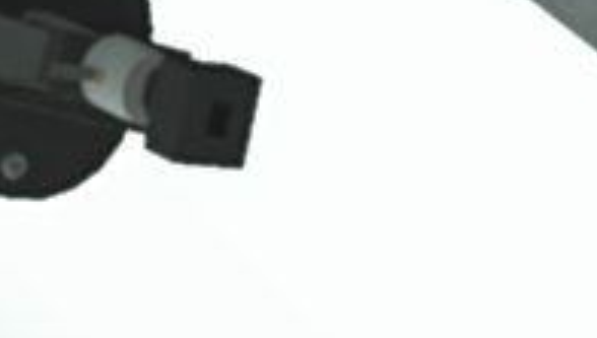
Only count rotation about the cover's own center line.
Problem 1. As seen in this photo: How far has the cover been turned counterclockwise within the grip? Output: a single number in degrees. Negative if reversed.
8

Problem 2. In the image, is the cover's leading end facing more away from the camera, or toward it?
toward
